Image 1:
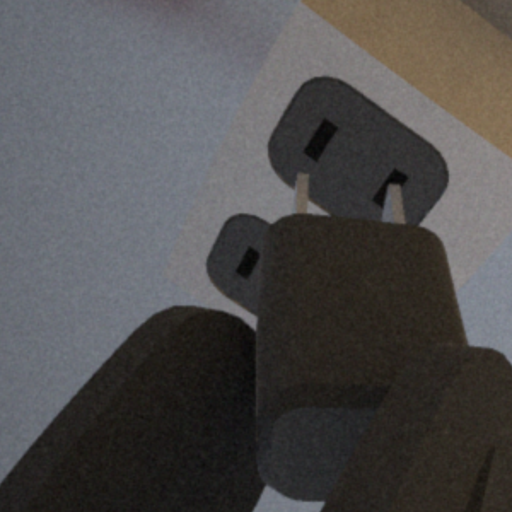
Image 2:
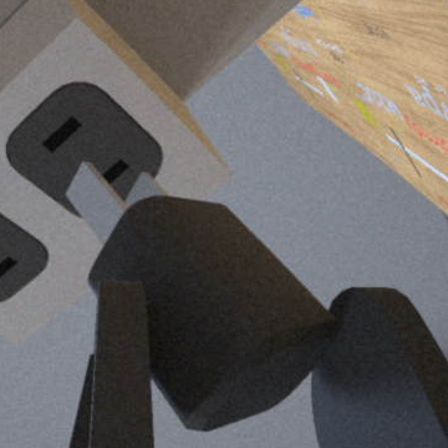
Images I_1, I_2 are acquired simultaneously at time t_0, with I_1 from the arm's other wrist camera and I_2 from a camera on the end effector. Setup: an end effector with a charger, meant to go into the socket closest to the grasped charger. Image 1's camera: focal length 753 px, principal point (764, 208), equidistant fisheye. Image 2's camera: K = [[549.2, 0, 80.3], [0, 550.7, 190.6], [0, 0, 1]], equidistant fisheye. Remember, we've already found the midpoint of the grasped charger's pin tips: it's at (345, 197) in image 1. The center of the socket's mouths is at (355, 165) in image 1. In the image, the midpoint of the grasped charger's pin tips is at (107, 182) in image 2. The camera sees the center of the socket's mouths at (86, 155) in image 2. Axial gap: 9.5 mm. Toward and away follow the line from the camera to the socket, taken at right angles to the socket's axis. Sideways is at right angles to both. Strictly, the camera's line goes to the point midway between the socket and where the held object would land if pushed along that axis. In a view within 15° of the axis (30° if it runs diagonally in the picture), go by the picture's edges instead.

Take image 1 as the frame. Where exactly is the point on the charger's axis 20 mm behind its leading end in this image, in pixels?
(352, 299)
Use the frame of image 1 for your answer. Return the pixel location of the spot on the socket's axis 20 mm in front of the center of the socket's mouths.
(308, 249)
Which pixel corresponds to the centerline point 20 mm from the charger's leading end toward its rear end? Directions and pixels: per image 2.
(176, 264)
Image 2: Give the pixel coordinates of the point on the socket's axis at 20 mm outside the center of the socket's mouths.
(107, 225)
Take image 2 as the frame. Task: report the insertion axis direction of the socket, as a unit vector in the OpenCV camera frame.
[-0.14, -0.56, 0.81]
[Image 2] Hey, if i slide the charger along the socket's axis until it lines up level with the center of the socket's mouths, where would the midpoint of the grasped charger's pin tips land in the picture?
(97, 152)
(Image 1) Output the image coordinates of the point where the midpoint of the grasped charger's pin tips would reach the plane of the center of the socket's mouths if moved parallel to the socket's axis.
(365, 160)
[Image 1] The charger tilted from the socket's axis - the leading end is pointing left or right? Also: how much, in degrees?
18° left
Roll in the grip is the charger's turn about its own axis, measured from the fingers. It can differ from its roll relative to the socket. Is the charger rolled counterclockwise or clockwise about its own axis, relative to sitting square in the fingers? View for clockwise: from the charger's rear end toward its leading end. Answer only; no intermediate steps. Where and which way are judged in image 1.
clockwise
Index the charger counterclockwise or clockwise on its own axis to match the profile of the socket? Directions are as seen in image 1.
clockwise
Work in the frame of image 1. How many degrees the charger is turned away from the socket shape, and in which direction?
20° counterclockwise
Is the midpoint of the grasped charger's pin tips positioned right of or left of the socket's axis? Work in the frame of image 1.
right
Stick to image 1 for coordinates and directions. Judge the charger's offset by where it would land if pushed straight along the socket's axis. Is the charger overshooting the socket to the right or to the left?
right
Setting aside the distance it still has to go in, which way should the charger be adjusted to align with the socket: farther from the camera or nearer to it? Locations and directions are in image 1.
Farther
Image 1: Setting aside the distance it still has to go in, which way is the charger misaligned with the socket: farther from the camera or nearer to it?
Nearer
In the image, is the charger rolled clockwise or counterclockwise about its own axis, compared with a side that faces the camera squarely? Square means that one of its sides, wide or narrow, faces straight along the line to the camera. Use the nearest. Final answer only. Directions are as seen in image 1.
clockwise
